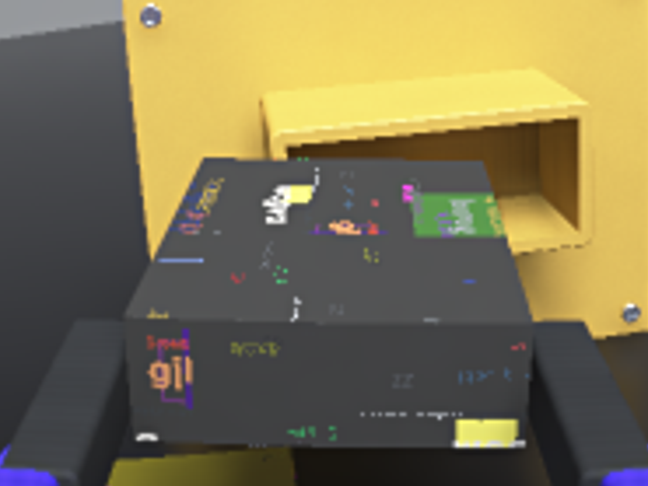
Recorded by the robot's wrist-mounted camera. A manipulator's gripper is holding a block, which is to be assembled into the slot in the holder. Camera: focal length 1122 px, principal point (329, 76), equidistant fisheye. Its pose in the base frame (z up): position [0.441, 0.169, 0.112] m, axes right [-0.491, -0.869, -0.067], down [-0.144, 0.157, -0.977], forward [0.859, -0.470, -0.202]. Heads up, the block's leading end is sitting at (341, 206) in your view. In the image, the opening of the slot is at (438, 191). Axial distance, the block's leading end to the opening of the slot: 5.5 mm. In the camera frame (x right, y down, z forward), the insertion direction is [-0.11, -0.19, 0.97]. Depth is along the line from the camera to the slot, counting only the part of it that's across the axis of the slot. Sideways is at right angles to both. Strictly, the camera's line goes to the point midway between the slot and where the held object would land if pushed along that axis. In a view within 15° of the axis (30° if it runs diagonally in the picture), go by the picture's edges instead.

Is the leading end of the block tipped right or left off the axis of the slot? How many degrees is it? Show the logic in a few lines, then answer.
Leading end at (341, 206)
50 mm back along its center line: (331, 332)
If it were straight, that would be at (390, 323)
The difference has a component of 55.6 px left
At about 7.69 px/mm, that's 55.6 / 7.69 = 7.2 mm
Its tail end leans asin(7.2 / 50) = 8° that way, so its leading end points right
Answer: right, 8 degrees
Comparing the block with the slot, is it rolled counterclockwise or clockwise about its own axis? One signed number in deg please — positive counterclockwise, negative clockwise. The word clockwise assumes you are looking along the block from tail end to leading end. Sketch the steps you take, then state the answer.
Across its leading end, its midline runs from (204, 204) to (480, 207)
Matched to the slot, that would run from (204, 212) to (480, 198)
So it's rolled about 4° clockwise
Answer: -4
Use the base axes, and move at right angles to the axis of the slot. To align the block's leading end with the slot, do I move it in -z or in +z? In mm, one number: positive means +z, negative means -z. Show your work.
Move right ≈ 16.0 mm, along [-0.35, -0.84, 0.42]
Move away from the camera ≈ 8.5 mm, along [-0.16, -0.39, -0.91]
z: 16.0 × 0.42 + 8.5 × -0.91 = -1.0 mm
Answer: -1.0
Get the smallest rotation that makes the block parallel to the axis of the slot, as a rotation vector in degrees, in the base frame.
[0, 1, 9]
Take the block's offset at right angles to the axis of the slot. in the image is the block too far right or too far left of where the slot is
too far left
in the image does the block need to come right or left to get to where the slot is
right
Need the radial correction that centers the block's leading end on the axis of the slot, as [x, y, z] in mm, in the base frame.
[-7.0, -16.7, -1.0]
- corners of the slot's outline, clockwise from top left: (285, 145), (579, 116), (580, 233), (295, 266)
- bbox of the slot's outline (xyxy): [285, 116, 580, 266]
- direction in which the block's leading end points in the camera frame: [0.04, -0.22, 0.97]
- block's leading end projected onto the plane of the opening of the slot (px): (338, 196)
